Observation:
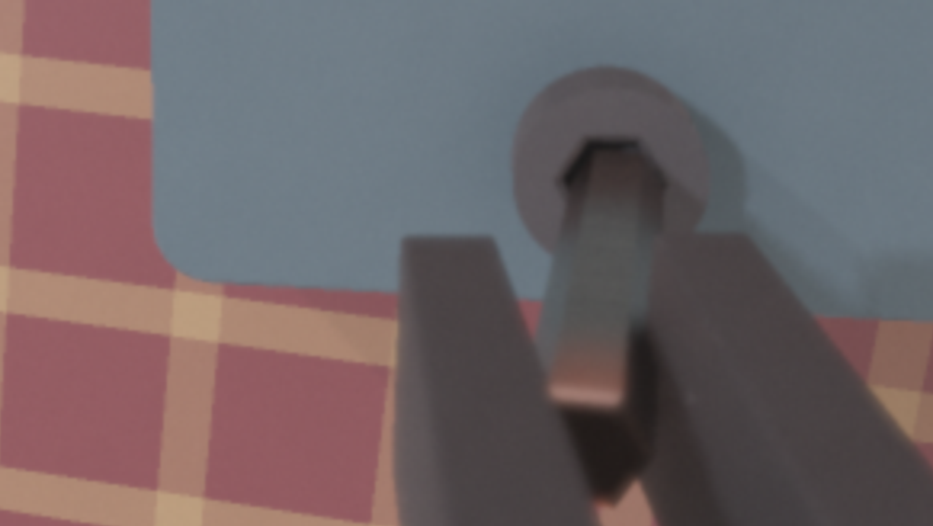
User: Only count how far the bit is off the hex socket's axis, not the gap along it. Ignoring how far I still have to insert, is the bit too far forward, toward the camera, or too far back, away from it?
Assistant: It's too far back.
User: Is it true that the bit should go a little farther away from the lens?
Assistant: No
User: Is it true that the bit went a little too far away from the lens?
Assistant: Yes
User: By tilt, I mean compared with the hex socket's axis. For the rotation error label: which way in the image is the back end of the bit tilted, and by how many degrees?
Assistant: Left, 5°
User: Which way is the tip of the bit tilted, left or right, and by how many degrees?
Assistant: Right, 5 degrees
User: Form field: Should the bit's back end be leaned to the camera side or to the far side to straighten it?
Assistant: The back end should be leaned 2° to the far side.
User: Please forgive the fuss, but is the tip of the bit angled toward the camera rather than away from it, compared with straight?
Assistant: No
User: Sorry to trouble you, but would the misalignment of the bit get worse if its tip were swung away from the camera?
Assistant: Yes
